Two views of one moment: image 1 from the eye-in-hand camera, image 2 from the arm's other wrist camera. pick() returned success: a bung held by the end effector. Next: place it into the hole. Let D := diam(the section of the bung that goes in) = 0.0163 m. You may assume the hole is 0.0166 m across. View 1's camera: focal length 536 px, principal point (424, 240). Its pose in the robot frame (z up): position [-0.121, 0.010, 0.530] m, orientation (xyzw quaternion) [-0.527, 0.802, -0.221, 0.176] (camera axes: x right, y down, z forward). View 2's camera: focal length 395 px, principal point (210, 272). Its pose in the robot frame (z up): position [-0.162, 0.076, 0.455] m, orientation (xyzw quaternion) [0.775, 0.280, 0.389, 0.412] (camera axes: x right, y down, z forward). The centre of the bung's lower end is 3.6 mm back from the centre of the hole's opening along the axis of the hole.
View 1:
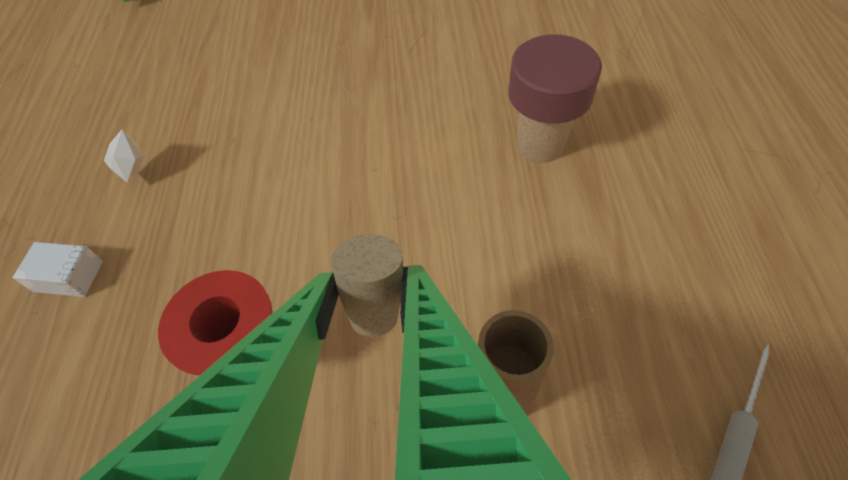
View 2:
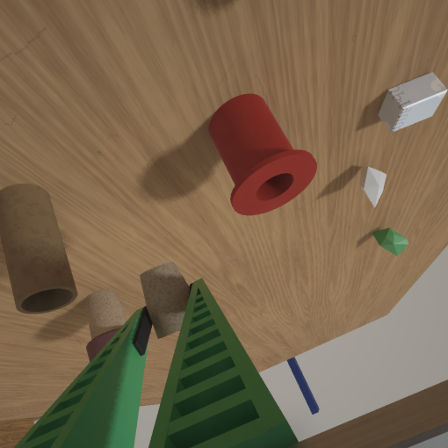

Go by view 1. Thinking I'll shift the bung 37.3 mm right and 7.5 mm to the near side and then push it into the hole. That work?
No. Swing the bung's rear end 2 degrees left and 17 degrees to the near side, pivoting on its leading end. Then make that move, and slide it straight in.

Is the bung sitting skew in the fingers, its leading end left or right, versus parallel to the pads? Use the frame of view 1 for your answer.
left
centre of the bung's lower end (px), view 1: (374, 318)
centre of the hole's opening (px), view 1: (515, 344)
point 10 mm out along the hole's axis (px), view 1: (519, 329)
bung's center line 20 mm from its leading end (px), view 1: (367, 263)
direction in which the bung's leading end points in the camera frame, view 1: [0.02, 0.76, 0.65]
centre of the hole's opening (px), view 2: (47, 300)
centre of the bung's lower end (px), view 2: (156, 268)
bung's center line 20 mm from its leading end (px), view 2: (179, 322)
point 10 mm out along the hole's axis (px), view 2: (54, 327)
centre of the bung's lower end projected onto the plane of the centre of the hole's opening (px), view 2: (153, 260)
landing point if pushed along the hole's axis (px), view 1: (375, 323)
